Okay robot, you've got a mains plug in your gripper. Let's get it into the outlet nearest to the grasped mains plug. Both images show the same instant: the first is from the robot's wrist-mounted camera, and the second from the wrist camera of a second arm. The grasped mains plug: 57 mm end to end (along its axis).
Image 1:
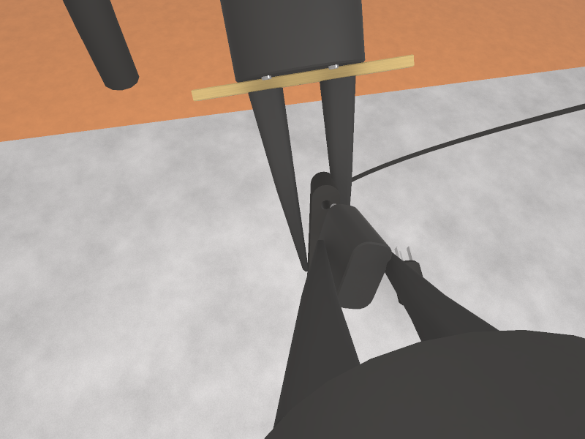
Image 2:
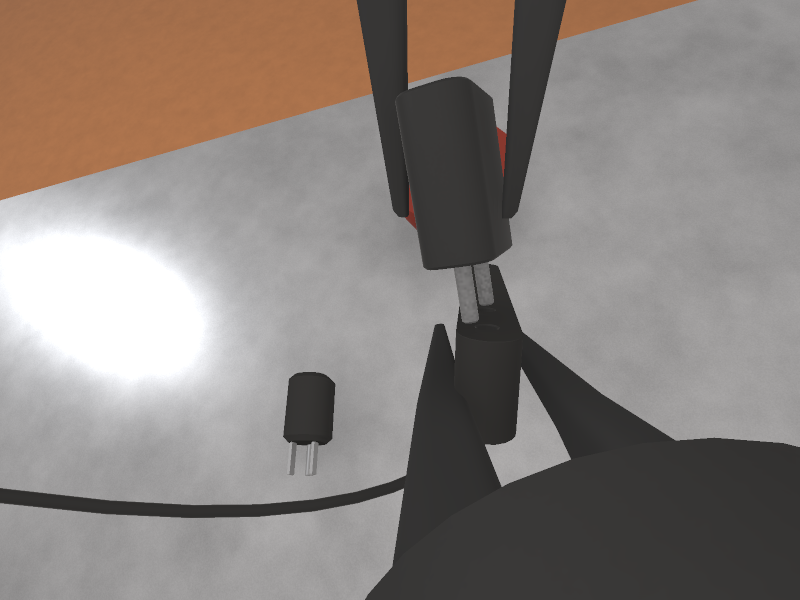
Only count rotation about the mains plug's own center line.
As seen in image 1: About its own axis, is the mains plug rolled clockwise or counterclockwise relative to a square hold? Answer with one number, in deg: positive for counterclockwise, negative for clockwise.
-13.6
